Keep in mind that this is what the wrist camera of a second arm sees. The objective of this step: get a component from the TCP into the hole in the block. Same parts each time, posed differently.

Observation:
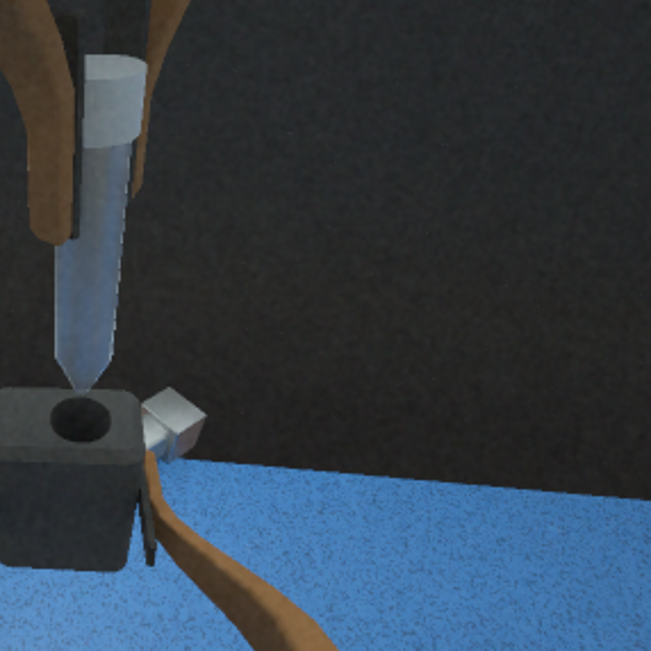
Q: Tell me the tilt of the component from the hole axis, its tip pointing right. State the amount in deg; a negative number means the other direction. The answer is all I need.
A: 0

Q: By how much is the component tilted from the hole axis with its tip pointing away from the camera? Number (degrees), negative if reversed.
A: 0

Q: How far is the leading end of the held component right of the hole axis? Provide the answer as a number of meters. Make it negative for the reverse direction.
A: 0.0000

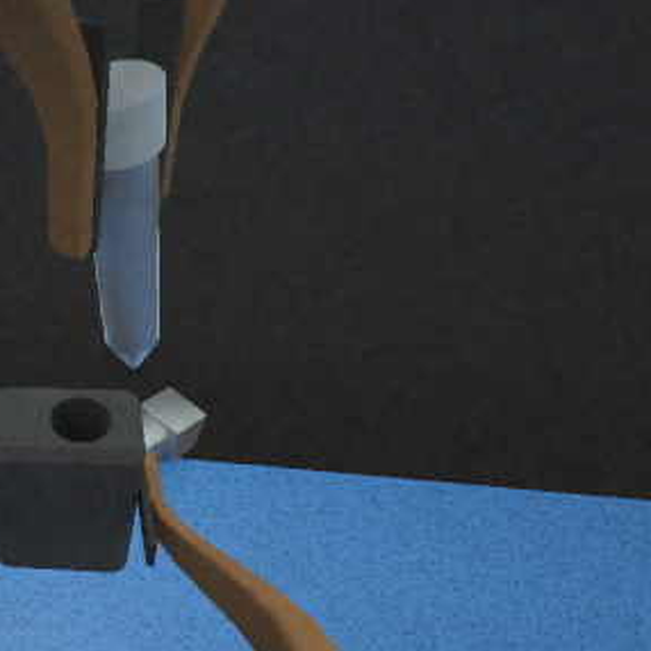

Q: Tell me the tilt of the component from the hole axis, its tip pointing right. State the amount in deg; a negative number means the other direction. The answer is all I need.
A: 7

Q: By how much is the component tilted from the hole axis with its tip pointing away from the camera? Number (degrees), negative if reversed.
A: 12

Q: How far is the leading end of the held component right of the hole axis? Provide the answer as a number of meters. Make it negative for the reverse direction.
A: 0.0113

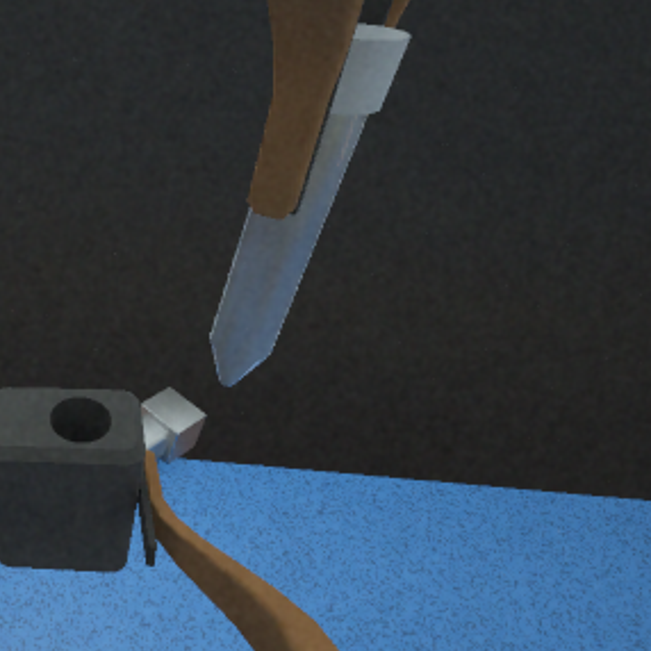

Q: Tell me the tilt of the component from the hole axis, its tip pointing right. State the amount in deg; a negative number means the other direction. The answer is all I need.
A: -3

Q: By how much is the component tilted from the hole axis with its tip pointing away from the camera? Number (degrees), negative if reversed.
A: -2

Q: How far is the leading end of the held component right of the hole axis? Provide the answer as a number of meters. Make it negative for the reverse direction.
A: 0.0306

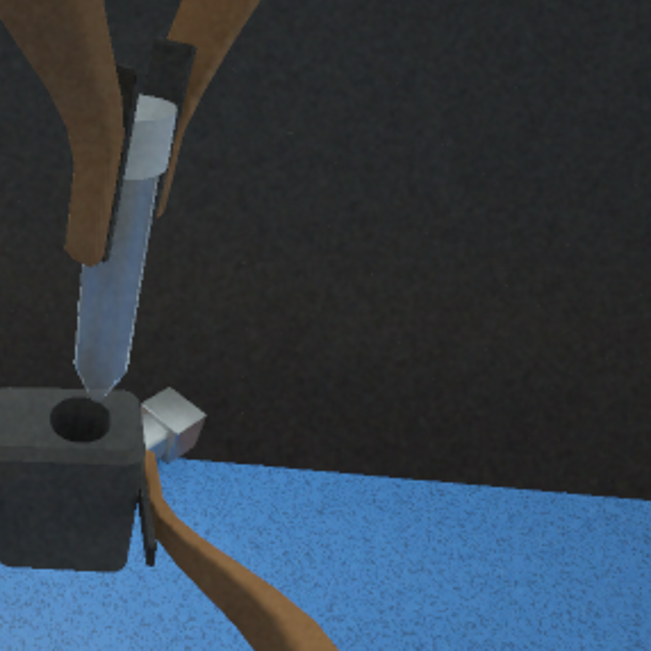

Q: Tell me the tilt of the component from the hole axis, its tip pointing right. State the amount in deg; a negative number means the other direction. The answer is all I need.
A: -2

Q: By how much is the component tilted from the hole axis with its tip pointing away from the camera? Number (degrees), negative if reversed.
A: -1

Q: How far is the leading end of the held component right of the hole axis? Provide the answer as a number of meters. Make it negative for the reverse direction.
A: 0.0036

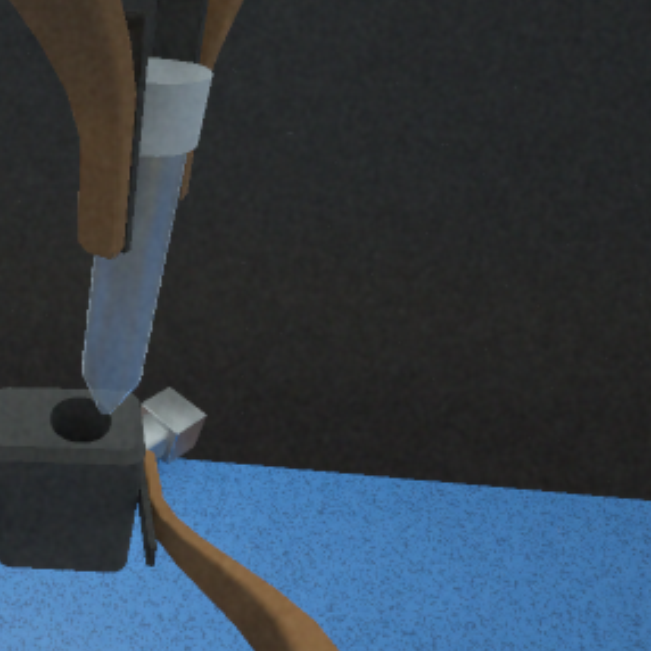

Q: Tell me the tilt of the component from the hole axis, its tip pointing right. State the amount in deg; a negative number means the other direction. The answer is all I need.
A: -3

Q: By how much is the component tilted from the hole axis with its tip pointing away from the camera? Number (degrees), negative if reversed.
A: -1

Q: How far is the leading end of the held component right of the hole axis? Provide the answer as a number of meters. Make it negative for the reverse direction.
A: 0.0055
